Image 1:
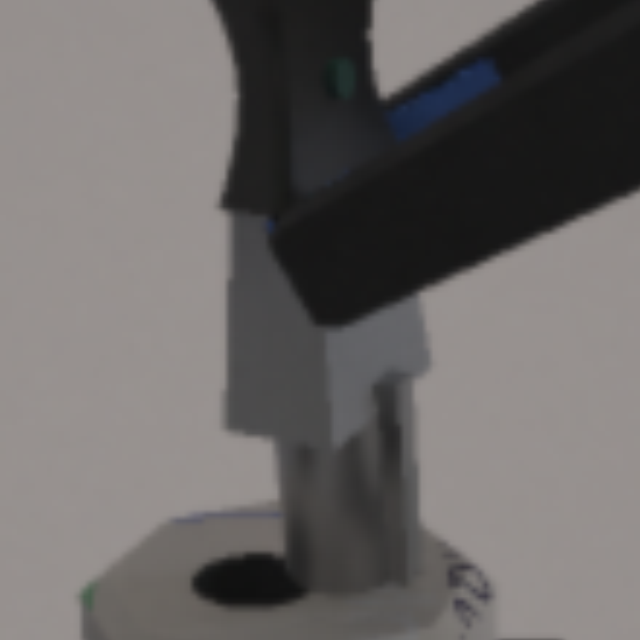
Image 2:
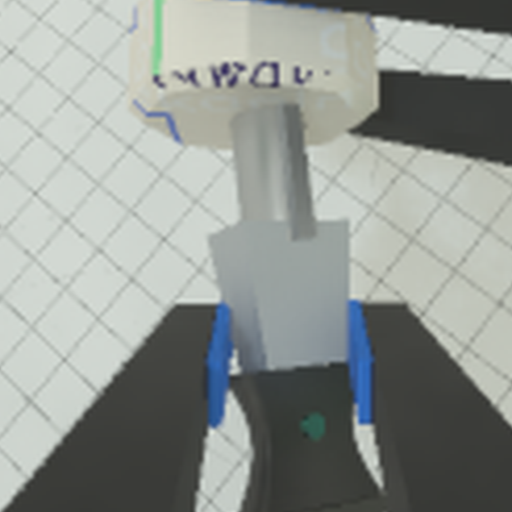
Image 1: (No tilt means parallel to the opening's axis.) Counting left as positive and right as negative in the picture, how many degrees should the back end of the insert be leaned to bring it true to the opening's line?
-3.6°
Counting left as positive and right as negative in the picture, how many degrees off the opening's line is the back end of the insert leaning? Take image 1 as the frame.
3.6°
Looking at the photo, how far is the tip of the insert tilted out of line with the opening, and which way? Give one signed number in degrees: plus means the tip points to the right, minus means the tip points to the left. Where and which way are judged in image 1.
3.6°
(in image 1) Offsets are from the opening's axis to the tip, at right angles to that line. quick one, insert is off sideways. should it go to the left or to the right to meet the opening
to the left
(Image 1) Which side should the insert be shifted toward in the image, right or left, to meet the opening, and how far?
Left, 8.9 mm
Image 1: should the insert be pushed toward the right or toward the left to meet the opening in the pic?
toward the left
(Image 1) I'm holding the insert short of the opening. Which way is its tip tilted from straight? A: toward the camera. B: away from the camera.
B
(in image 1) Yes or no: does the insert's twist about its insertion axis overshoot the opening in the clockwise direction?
Yes
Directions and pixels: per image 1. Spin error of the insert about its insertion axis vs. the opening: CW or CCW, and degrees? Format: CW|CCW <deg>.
CW 31.8
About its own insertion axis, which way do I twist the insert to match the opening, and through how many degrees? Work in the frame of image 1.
Counterclockwise, through 31.8 degrees.
